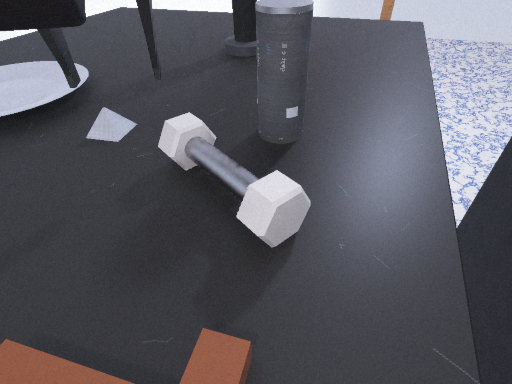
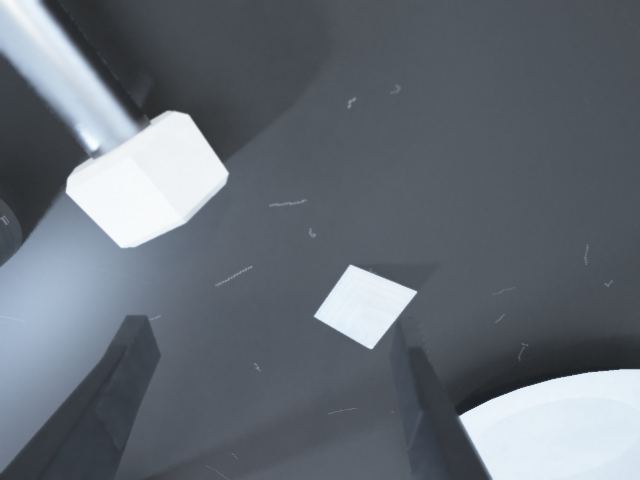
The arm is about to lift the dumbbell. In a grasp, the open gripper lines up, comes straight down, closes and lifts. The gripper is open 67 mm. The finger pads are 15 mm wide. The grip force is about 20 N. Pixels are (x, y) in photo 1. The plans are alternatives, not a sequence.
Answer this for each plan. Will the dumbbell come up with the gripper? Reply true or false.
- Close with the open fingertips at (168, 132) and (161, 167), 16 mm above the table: false
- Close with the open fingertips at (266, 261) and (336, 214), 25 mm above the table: false
